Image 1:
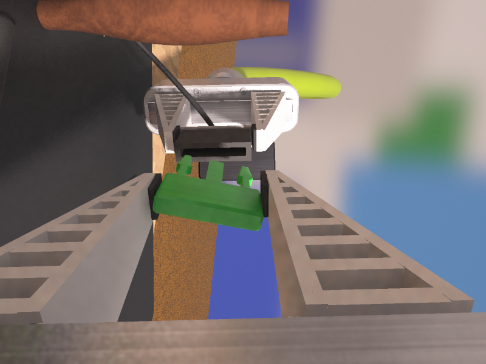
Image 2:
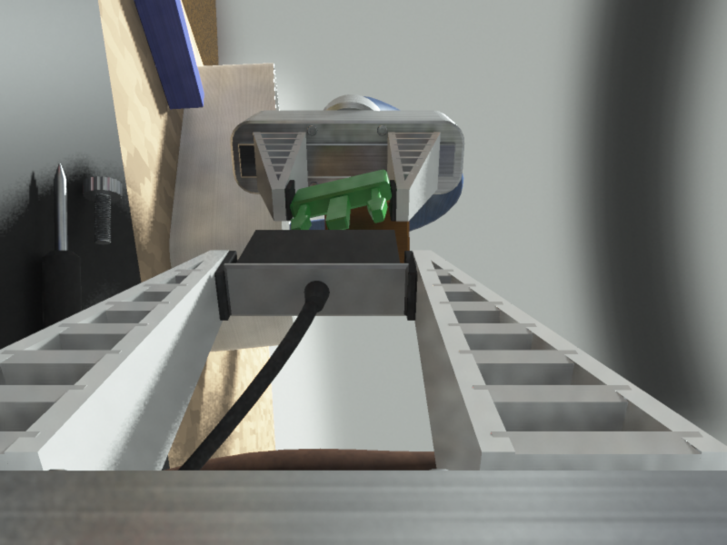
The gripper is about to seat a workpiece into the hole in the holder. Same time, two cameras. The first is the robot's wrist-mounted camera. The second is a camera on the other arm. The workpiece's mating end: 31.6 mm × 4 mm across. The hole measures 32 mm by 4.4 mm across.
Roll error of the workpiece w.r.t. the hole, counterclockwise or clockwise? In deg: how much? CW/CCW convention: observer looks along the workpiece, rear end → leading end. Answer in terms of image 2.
Clockwise, 13 degrees
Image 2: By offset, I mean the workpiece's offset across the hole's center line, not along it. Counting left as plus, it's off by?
-2 mm
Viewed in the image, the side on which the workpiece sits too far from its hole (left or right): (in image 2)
Right
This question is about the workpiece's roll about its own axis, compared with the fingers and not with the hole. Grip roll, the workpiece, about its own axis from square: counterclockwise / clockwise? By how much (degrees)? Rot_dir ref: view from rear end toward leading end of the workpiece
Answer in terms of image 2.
Clockwise, 13 degrees
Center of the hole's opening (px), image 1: [213, 152]
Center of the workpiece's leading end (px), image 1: [216, 165]
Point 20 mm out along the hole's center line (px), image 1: [210, 166]
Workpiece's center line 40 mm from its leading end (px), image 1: [209, 205]
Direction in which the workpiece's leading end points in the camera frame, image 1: [-0.02, -0.38, 0.92]
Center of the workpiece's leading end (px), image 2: [337, 225]
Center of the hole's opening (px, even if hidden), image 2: [325, 246]
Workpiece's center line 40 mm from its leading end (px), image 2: [342, 191]
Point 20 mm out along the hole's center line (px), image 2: [329, 224]
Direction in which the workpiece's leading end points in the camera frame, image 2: [0.00, 0.39, -0.92]
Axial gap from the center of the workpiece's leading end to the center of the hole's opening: 18 mm
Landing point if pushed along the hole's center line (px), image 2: [334, 246]
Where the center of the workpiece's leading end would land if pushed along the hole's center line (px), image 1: [218, 152]
